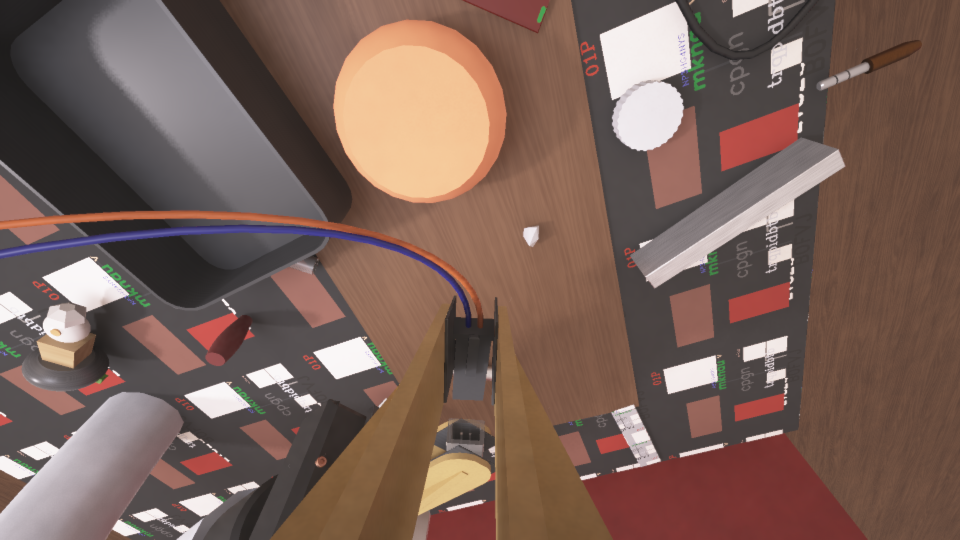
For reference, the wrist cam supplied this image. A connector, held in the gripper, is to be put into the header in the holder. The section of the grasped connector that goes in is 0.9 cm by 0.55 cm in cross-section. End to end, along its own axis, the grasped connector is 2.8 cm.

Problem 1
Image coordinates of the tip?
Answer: x=467, y=392
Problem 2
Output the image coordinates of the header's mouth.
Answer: x=465, y=431
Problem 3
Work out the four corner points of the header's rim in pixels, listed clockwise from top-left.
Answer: x=452, y=422, x=480, y=423, x=479, y=440, x=450, y=439
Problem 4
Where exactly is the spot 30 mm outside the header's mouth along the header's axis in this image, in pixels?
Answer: x=467, y=375
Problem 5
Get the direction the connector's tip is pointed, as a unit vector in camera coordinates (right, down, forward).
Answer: [-0.08, 0.79, 0.61]
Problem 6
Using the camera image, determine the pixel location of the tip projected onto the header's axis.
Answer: x=467, y=387
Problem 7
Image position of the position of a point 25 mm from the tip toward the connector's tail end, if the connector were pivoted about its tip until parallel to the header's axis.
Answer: x=469, y=334
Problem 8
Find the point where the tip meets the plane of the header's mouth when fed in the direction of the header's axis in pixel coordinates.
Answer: x=466, y=436
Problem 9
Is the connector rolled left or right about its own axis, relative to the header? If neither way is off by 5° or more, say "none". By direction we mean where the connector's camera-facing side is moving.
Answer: none
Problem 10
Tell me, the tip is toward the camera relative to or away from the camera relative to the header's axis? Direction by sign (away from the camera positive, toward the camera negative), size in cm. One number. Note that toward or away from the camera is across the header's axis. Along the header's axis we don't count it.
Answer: -0.19
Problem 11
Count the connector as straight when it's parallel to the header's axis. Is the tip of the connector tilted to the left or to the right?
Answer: The tip is tilted to the left.
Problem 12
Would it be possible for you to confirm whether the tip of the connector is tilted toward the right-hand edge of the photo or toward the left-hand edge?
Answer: It is tilted toward the left-hand edge.
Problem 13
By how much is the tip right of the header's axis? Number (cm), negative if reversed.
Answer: 0.01
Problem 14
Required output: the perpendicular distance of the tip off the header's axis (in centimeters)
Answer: 0.19 cm
